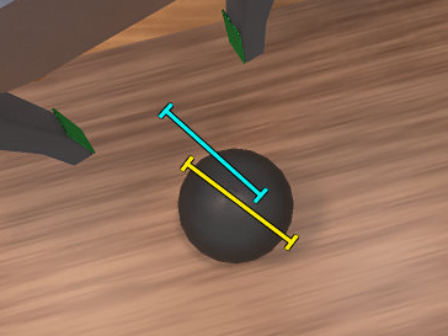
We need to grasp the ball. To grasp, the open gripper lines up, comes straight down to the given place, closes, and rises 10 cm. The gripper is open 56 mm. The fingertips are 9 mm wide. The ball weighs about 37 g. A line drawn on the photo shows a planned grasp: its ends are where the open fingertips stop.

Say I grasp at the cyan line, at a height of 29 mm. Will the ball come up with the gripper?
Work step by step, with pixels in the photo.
Open fingertips: [165, 110] and [260, 195]
Way in: a finger hits the ball at [250, 195].
Answer: No
